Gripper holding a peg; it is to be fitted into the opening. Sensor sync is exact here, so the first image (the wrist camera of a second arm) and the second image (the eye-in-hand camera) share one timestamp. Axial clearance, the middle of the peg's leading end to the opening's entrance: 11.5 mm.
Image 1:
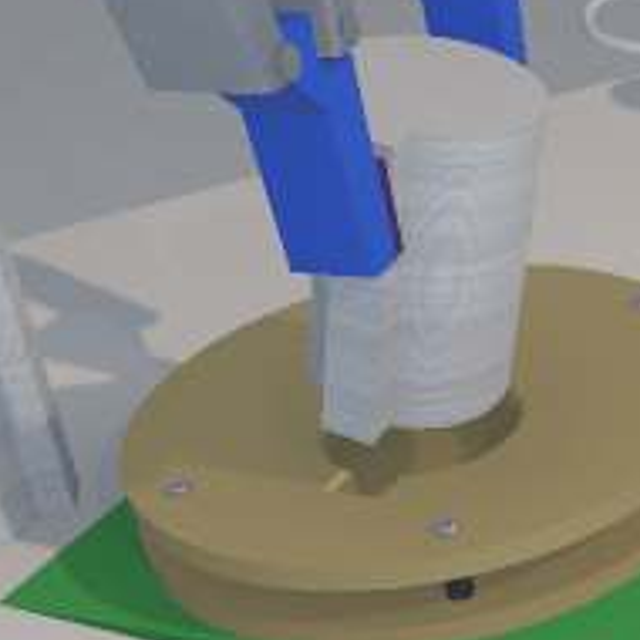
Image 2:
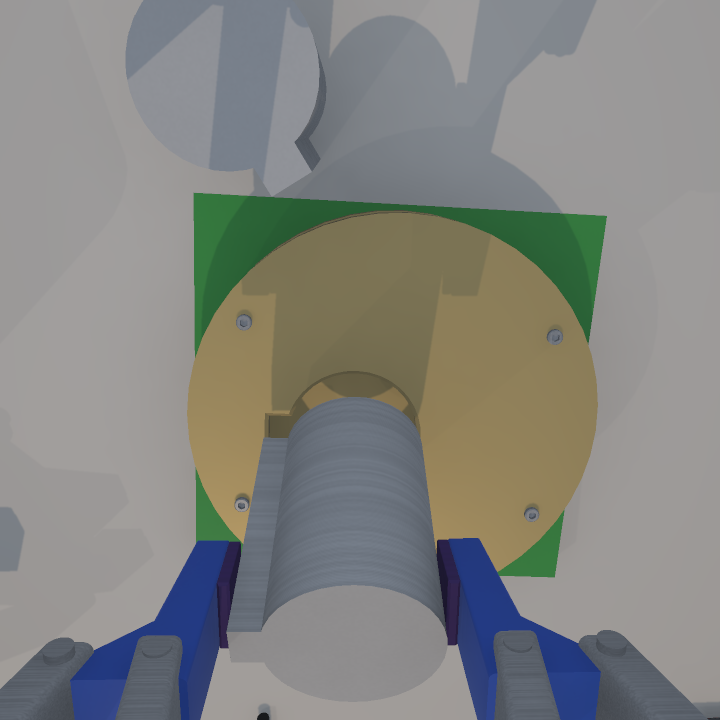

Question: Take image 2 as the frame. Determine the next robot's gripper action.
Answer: Swing the peg's rear end 2° to the right and 17° toward the viewer, pivoting on its leading end. Roll it 3° clockwise, as seen from its rear end. Then slide it straight in.
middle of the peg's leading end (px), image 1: (411, 367)
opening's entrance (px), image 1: (422, 421)
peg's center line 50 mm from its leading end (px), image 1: (433, 120)
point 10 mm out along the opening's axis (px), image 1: (412, 374)
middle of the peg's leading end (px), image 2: (354, 452)
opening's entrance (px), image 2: (353, 436)
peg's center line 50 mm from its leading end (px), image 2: (353, 618)
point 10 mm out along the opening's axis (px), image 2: (353, 450)
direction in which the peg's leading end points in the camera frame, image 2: [-0.01, -0.52, 0.85]
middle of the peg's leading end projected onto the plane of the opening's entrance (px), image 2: (353, 435)
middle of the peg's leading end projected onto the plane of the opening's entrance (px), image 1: (422, 421)
